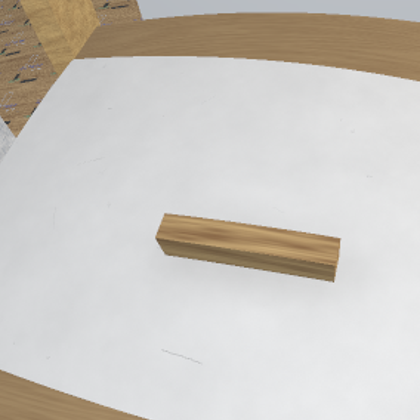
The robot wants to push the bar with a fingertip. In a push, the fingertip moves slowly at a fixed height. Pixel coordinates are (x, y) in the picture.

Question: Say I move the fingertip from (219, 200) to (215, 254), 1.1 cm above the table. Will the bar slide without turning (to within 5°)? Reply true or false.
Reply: false
